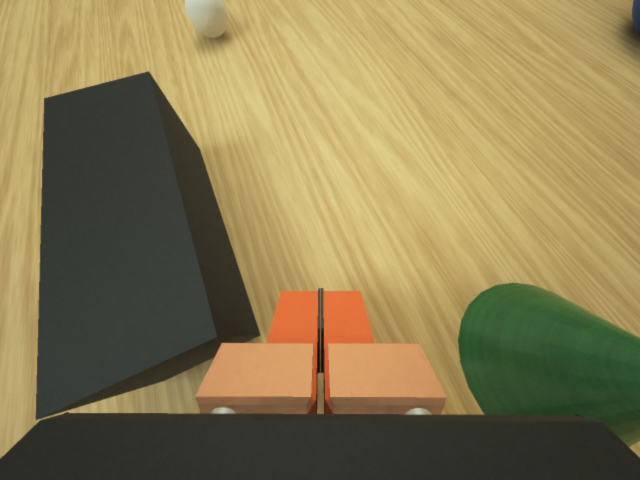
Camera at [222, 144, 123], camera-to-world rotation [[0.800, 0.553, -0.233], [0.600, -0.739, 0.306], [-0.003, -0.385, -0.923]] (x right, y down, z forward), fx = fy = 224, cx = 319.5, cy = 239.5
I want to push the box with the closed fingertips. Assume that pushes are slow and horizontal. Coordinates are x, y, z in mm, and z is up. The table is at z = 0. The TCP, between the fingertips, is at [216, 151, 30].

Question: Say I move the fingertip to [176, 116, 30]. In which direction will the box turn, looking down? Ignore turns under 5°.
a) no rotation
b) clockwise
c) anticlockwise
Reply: b

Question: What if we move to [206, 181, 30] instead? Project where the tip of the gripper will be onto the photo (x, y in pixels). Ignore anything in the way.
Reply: [342, 239]

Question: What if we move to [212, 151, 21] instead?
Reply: [312, 304]

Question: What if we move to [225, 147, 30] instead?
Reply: [331, 332]

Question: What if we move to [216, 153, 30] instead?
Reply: [324, 303]

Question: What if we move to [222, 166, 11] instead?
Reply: [347, 294]
